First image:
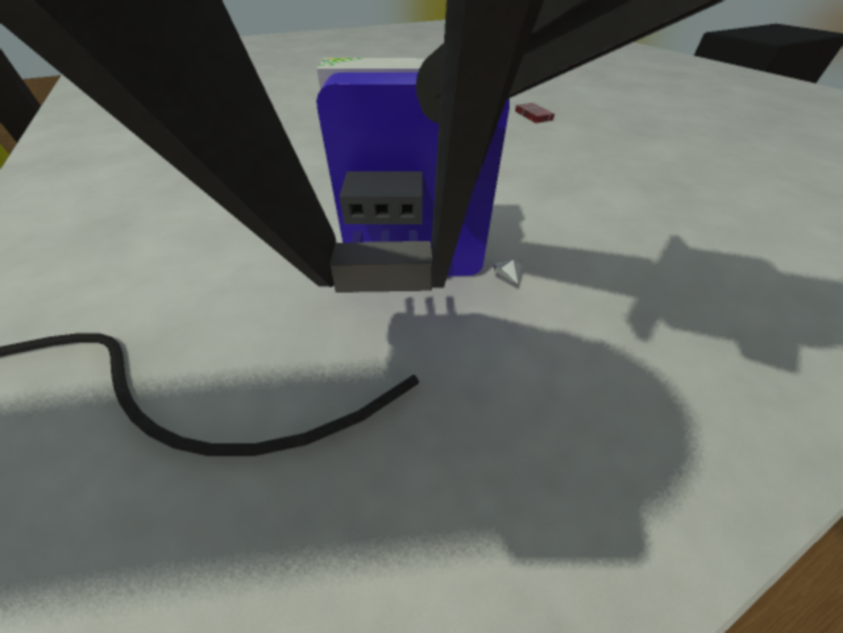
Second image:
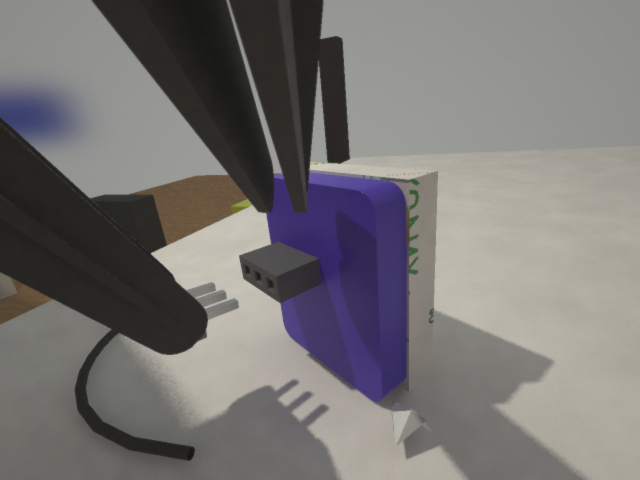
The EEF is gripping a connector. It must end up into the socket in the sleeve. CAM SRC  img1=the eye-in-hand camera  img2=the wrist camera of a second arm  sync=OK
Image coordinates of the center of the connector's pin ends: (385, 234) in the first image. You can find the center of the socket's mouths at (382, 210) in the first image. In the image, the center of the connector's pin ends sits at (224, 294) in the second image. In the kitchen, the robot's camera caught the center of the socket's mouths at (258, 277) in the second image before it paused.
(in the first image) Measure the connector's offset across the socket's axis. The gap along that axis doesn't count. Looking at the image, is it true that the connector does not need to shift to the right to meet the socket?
Yes
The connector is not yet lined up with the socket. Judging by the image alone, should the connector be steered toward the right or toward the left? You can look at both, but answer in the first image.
Toward the left
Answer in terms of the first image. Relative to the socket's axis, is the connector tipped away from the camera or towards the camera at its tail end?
Towards
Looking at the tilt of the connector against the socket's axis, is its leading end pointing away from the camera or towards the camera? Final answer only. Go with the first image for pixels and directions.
Away
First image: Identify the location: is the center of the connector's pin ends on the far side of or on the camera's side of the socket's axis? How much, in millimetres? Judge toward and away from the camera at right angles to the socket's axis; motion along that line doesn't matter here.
Camera's side, 0.7 mm
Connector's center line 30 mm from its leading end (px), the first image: (382, 274)
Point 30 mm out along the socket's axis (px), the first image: (377, 248)
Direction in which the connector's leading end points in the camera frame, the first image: [-0.04, -0.68, 0.73]
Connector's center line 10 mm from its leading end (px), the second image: (204, 301)
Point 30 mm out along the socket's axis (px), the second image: (201, 300)
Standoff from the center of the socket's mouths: 19.7 mm
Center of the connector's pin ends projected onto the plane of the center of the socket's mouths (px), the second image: (260, 279)
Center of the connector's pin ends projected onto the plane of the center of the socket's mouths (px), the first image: (388, 210)
